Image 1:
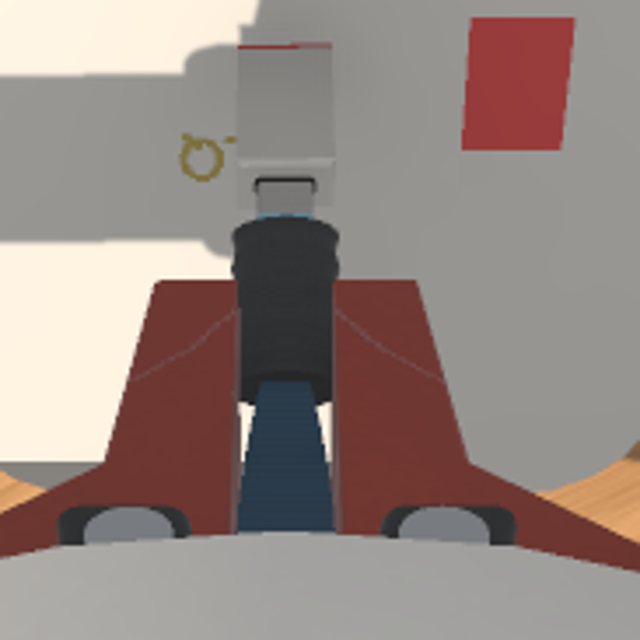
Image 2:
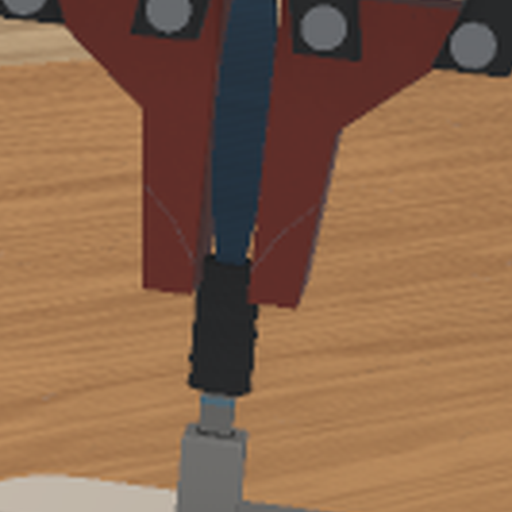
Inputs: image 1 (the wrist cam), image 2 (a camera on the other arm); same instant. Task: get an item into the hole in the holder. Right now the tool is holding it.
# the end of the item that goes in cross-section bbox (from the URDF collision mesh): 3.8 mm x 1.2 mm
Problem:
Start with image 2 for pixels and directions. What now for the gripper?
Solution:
It's lined up and straight, so push it straight in.
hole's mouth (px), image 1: (285, 186)
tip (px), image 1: (285, 188)
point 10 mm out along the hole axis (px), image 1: (285, 282)
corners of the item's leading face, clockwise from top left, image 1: (257, 181), (312, 180), (312, 195), (257, 195)
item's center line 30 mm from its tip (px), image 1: (285, 504)
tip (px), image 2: (215, 431)
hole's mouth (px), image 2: (215, 432)
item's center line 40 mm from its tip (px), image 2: (246, 85)
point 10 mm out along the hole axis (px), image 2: (222, 349)
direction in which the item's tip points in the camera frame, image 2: [-0.08, 0.95, 0.32]
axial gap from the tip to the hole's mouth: 0.2 mm
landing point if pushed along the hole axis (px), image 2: (215, 432)
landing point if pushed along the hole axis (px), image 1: (285, 186)
